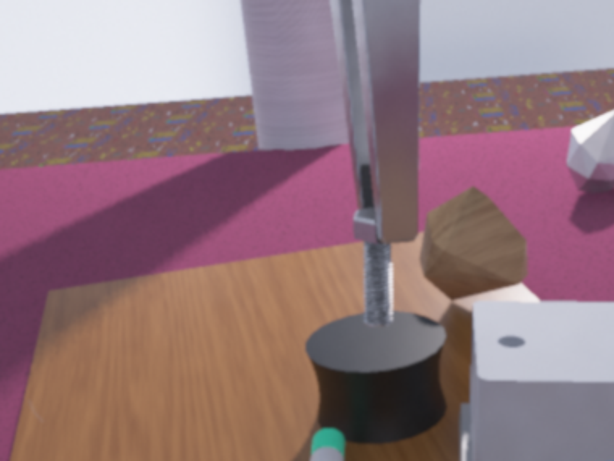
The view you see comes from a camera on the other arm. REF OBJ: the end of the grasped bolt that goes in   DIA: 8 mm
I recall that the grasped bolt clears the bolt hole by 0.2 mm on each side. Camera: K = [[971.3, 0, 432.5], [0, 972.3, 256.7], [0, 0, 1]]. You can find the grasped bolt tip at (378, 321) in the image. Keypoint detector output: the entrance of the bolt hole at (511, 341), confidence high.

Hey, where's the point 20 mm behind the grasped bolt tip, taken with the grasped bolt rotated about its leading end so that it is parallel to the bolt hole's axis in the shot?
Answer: (377, 255)

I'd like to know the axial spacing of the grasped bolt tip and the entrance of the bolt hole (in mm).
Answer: 10.3 mm

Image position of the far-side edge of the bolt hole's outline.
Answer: (510, 335)

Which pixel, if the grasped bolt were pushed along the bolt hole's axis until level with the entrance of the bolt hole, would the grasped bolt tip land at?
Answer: (378, 354)

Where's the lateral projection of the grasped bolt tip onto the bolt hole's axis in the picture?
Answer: (512, 309)

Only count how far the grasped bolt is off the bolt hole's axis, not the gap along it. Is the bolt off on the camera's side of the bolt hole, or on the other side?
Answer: the camera's side

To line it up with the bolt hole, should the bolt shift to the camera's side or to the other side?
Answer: the other side

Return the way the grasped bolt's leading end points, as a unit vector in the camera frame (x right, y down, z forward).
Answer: [-0.01, 0.94, 0.35]
